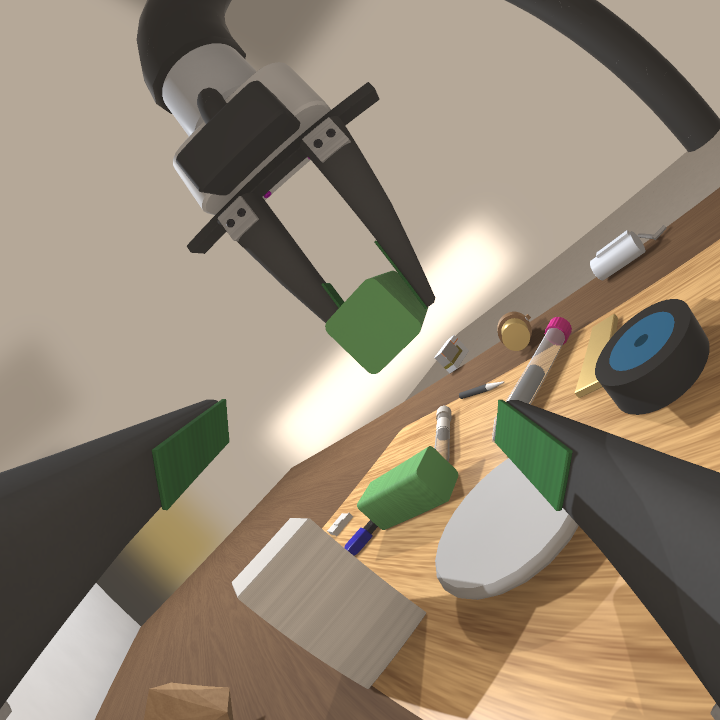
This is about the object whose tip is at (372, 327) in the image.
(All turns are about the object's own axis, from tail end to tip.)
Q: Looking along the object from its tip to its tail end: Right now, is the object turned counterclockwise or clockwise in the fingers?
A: Counterclockwise

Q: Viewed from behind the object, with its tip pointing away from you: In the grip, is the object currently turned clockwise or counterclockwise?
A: Clockwise

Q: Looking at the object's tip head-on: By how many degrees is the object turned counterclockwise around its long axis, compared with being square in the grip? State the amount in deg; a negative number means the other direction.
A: 9
